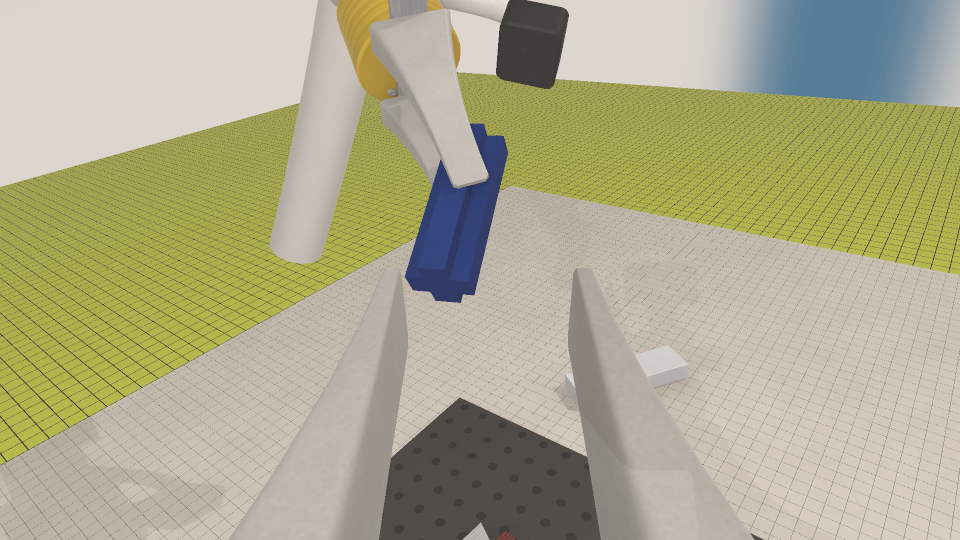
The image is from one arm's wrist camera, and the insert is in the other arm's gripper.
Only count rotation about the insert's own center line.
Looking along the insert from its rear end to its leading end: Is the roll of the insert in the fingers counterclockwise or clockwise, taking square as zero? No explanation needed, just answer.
Clockwise

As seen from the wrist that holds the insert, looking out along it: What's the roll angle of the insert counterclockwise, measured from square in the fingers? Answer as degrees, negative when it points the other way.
-15

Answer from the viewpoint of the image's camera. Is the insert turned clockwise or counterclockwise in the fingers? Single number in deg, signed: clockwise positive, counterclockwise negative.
-15

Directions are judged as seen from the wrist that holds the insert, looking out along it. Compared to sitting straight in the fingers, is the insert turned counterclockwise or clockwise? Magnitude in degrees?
Clockwise, 15°
